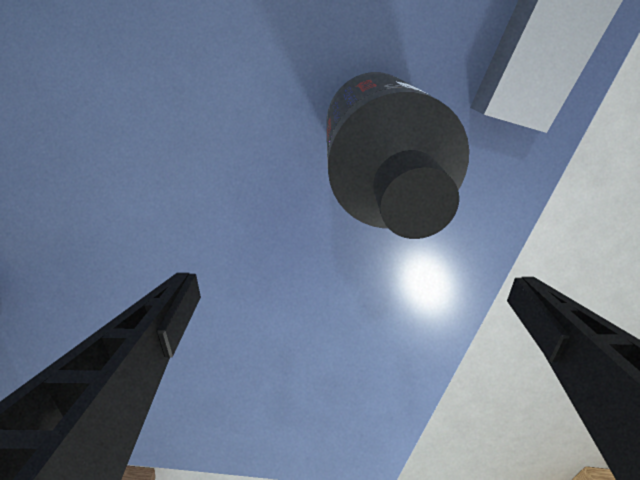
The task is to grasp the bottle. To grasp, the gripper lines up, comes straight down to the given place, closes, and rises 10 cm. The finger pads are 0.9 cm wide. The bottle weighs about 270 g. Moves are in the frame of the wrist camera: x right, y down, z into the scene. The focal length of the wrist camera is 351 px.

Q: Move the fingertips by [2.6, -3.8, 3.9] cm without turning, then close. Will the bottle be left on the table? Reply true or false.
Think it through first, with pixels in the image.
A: Open fingertips: [296, 180] and [523, 182]
Their height above the table: 12.2 cm
Way in: clear.
The fingers overlap it by 2.1 cm from their tips.
Width at the pads: 2.7 cm
Once gripped, the pads press on it head-on.
Weight: about 270 g
Center of mass: [384, 143], 0.1 cm horizontally from the middle of where it's gripped
The pads can hold that.
Answer: false

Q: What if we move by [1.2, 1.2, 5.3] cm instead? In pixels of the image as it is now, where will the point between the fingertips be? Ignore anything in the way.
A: [369, 298]

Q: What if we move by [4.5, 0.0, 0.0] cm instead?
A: [505, 286]

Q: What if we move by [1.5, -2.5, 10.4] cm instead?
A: [362, 222]

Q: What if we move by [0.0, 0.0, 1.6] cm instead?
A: [349, 280]

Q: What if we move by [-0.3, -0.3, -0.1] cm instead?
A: [343, 276]

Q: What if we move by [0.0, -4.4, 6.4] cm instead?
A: [342, 178]

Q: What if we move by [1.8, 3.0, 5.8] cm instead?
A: [381, 335]

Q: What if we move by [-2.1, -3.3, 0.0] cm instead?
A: [284, 178]
